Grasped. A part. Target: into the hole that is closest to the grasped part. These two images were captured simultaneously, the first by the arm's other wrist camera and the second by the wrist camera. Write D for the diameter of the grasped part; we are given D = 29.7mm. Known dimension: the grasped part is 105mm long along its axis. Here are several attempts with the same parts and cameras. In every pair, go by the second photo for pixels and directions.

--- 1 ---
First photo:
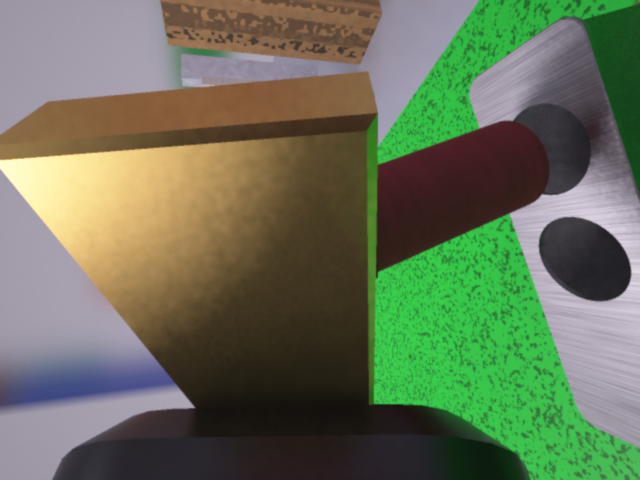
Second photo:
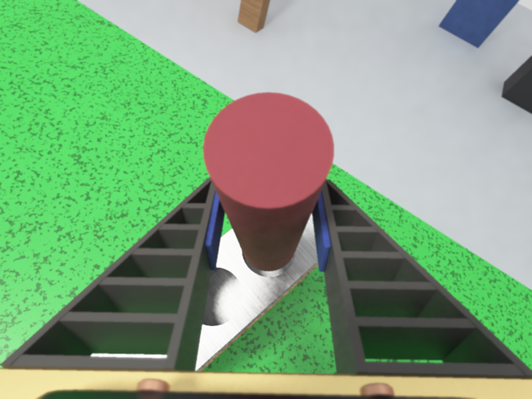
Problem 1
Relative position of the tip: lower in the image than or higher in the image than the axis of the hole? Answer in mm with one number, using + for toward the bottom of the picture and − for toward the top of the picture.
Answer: 0
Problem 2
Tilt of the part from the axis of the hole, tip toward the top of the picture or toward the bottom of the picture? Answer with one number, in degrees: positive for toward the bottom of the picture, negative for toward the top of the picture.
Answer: 0.0

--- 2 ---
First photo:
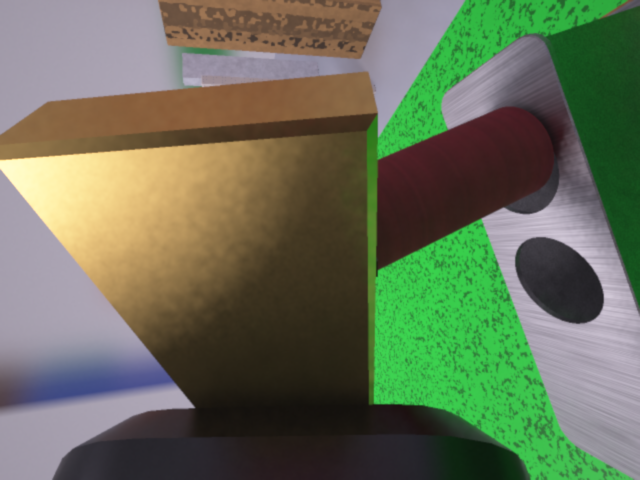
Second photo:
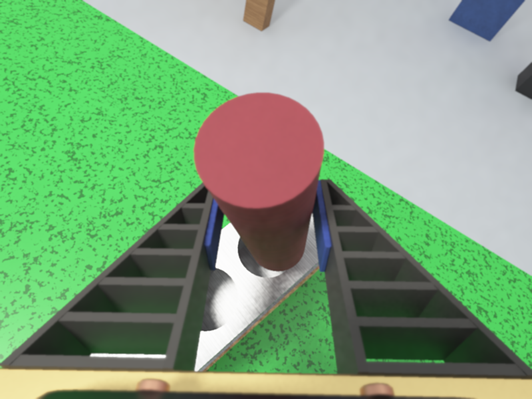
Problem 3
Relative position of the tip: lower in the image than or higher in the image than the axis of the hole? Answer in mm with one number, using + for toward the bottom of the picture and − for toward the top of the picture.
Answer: -2
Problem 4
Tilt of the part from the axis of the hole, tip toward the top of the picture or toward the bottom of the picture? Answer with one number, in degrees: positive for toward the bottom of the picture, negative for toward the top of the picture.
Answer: 0.0

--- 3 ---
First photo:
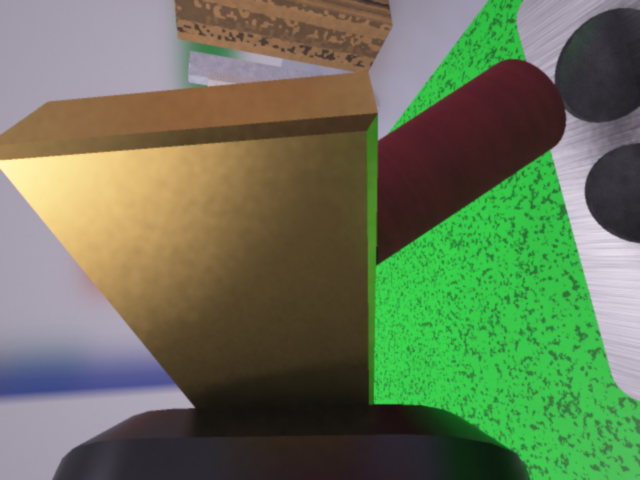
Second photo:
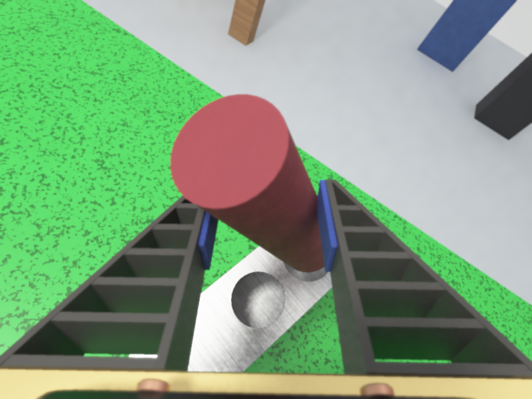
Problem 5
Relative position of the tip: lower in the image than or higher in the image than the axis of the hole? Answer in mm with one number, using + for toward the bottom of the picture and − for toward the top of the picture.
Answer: 1
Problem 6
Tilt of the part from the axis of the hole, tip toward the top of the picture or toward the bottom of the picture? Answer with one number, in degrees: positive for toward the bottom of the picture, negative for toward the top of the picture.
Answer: -1.0

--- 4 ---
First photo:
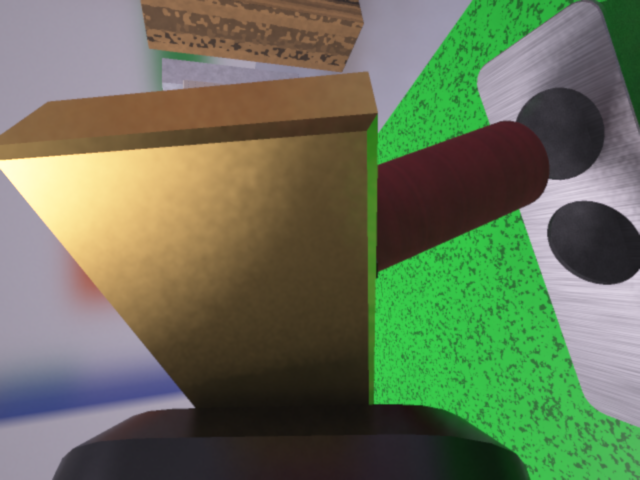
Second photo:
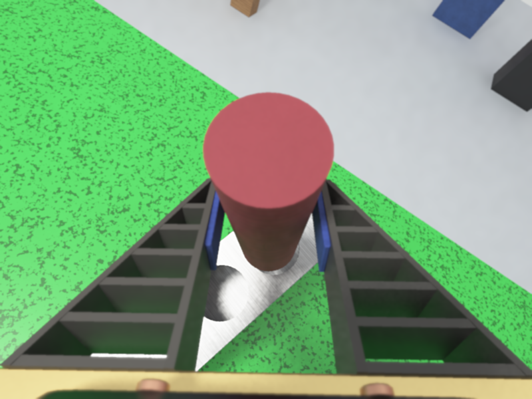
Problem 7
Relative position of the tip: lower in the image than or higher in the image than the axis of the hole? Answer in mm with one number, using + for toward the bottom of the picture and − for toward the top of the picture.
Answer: 1
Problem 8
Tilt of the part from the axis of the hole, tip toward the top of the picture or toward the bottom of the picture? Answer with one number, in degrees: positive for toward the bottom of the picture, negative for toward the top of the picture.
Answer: 2.4

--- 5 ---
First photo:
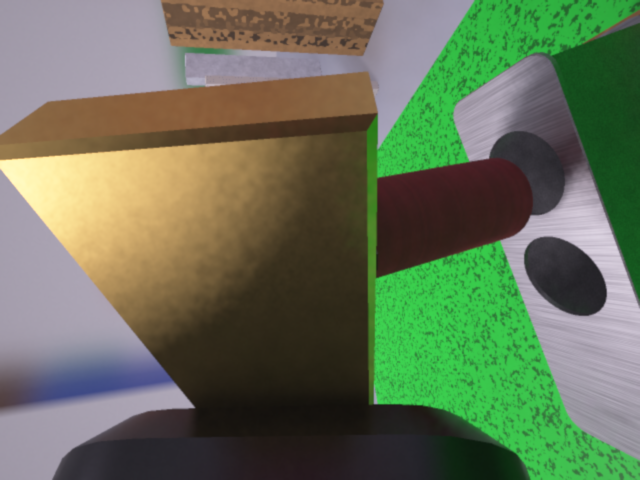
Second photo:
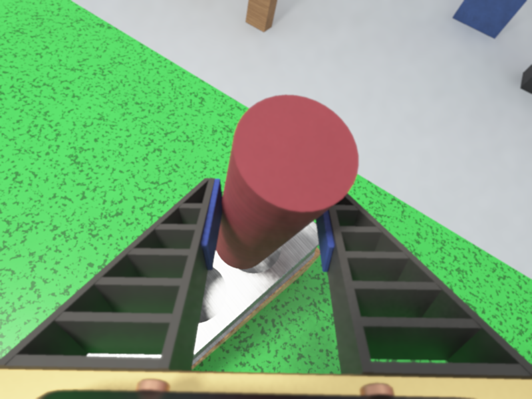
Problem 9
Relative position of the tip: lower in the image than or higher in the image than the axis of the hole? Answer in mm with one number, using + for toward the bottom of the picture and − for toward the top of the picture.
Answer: 1
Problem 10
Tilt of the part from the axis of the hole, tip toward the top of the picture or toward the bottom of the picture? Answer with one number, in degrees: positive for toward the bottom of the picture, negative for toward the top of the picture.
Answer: -0.8
